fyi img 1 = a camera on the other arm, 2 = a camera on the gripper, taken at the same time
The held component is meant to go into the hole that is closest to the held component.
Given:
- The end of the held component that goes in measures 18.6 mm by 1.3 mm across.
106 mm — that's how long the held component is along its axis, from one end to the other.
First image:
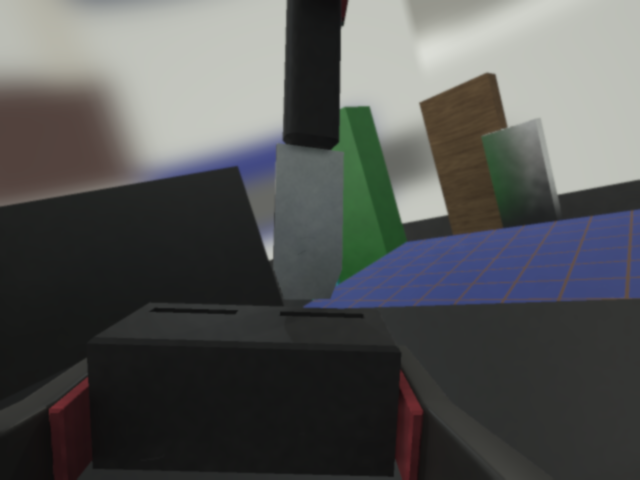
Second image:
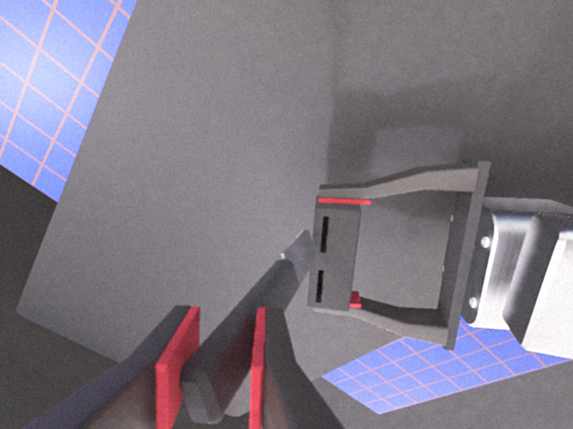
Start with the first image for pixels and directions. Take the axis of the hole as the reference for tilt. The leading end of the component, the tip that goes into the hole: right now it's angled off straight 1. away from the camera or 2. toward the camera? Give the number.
2
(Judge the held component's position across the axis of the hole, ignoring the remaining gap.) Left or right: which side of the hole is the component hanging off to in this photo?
left
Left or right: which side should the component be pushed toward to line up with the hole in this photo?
right
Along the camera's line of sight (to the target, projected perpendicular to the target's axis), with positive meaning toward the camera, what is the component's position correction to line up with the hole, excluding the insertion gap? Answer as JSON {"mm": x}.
{"mm": 6.5}
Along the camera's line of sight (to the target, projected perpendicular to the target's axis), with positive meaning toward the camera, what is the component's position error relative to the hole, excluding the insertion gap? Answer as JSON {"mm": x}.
{"mm": -6.5}
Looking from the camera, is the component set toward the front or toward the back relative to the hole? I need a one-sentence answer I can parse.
It is set toward the back.
